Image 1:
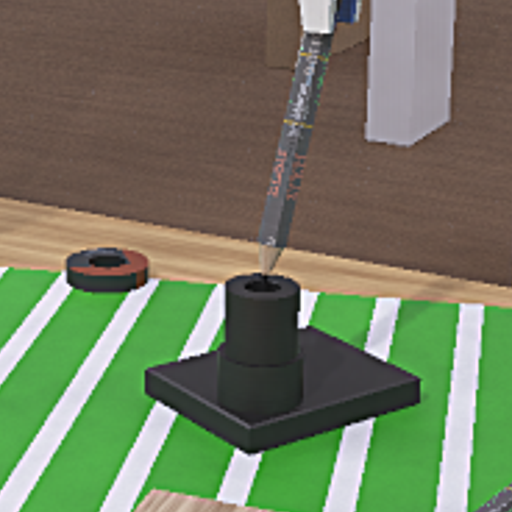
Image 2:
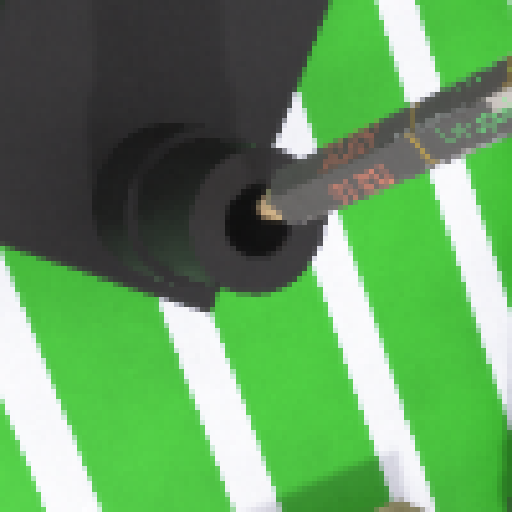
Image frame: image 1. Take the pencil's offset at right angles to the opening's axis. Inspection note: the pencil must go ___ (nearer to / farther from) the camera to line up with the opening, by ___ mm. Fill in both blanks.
Nearer to, 1.7 mm

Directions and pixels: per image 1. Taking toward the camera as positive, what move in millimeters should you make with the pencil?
1.7 mm

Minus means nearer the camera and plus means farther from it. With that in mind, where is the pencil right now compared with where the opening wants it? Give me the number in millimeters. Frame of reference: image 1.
+1.7 mm

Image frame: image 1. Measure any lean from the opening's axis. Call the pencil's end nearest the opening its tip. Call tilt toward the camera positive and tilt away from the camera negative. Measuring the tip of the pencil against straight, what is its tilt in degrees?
+15°

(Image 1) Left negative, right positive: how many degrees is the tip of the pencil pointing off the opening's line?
-11°

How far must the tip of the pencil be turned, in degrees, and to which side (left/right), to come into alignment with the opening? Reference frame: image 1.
11 degrees, right

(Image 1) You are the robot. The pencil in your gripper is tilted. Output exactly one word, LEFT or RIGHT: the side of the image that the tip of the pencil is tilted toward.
LEFT
